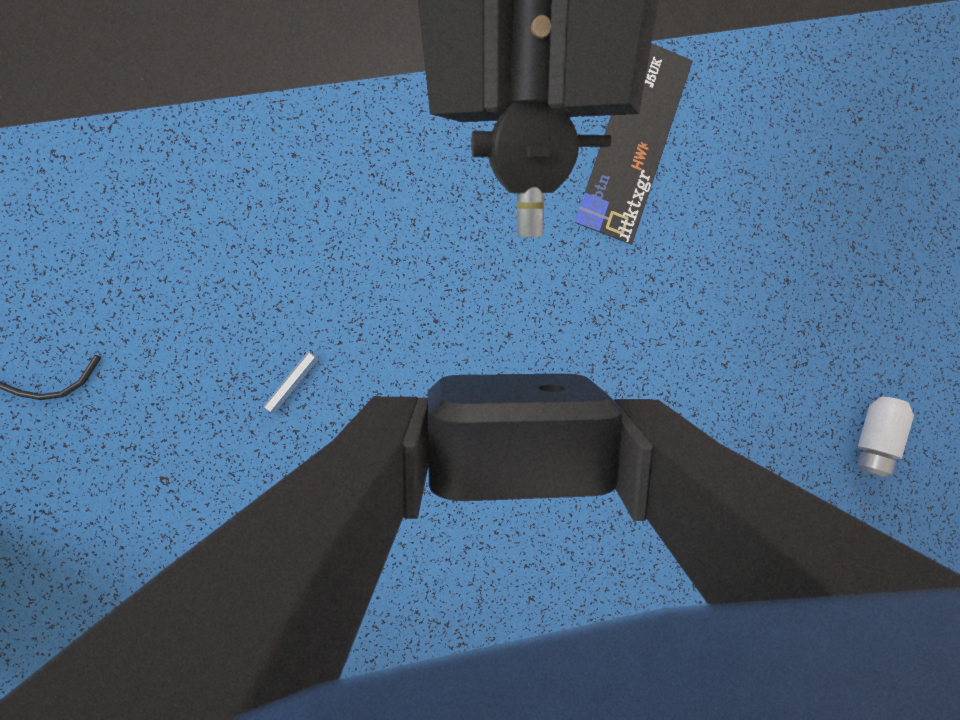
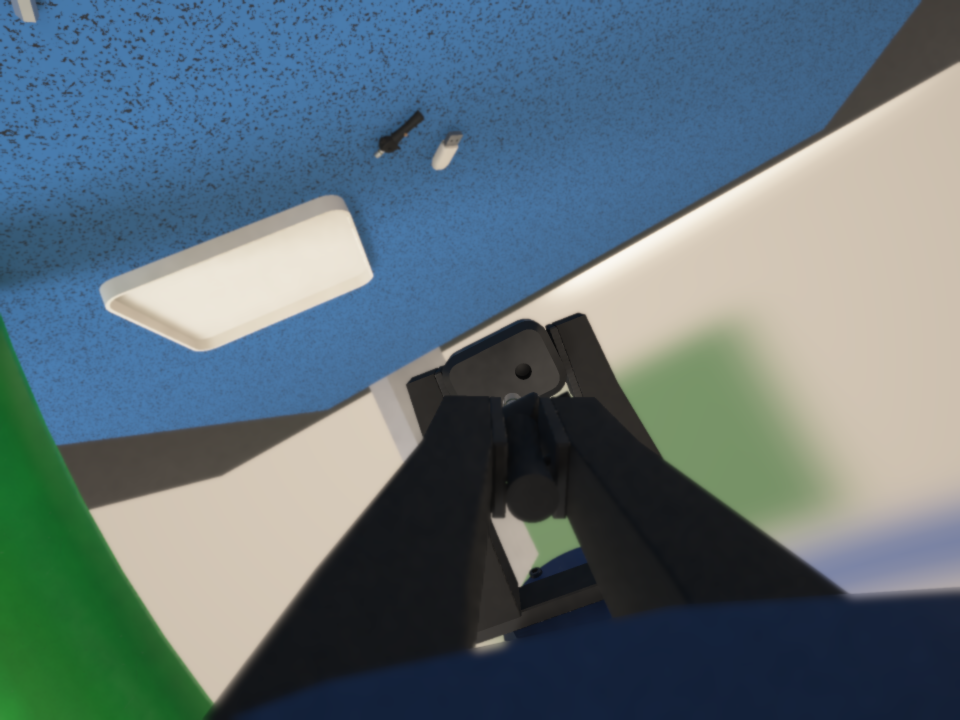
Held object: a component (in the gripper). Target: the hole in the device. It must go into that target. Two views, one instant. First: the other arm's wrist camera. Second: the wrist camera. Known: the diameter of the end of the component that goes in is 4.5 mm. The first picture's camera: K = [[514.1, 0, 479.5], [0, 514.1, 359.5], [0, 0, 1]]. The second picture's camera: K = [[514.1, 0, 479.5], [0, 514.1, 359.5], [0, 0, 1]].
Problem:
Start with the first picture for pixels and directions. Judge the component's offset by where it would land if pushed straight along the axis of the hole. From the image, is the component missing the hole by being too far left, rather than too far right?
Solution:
Yes

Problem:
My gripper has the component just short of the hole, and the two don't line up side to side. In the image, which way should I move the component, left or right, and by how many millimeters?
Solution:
Right, 4.9 mm

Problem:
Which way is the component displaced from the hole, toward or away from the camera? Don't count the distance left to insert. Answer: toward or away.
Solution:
toward

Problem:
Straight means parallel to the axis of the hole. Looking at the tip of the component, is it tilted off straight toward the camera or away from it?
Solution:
Away

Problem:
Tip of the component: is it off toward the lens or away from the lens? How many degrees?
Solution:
Away from the lens, 6.4°
